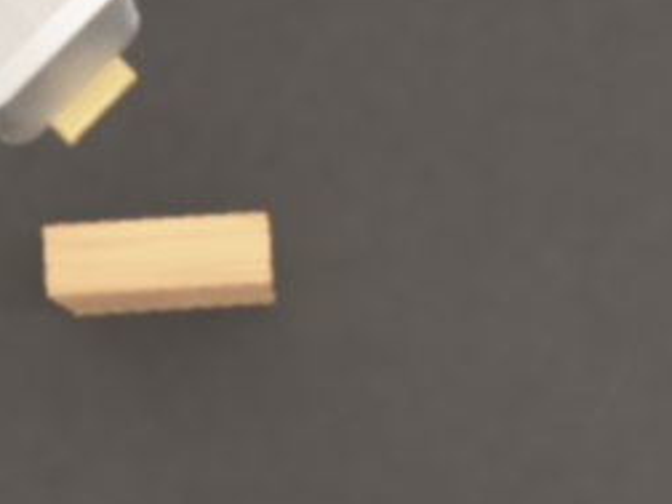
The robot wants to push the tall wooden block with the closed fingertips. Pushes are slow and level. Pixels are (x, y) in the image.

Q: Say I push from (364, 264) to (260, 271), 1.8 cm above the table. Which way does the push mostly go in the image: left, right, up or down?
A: left

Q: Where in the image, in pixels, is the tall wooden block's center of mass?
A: (165, 266)

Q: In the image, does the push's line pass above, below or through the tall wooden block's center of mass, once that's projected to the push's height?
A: Through it

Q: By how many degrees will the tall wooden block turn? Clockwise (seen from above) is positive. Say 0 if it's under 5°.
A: 0
